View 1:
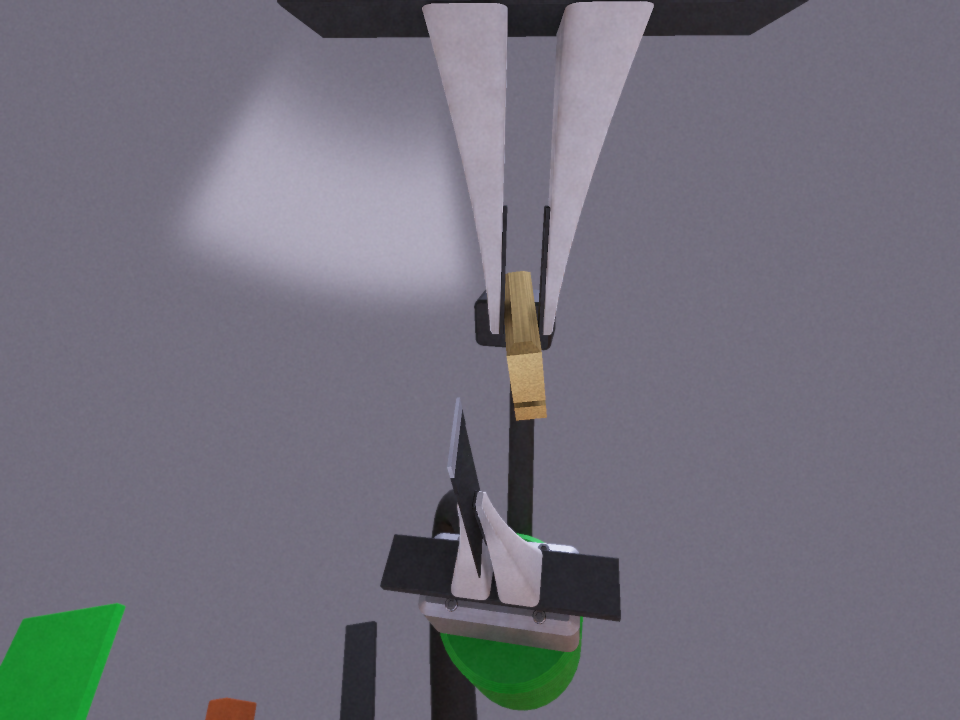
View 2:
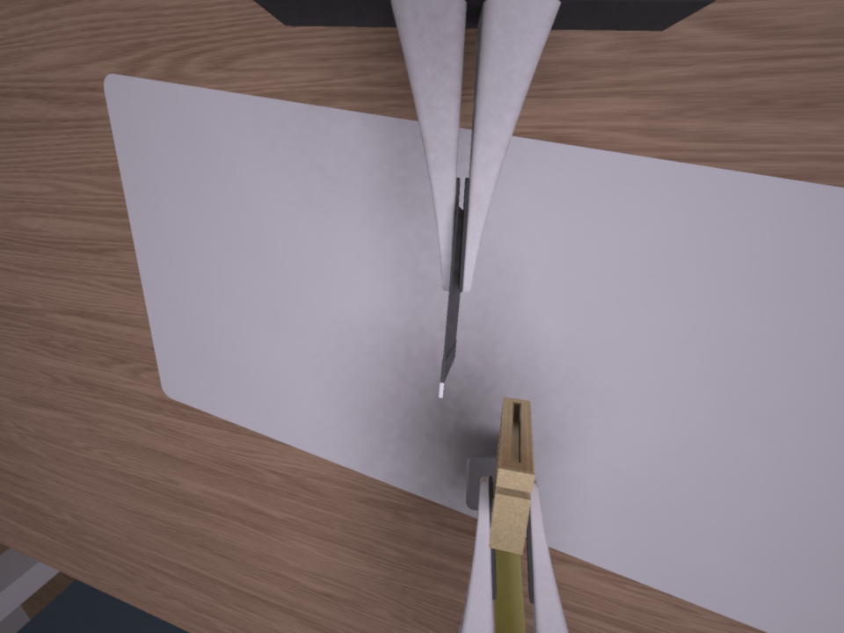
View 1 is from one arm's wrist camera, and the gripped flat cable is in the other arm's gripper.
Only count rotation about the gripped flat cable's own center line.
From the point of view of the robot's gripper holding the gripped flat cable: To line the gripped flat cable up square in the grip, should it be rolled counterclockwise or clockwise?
Counterclockwise
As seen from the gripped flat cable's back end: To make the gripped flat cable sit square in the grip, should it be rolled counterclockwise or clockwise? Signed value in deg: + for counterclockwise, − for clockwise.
+8
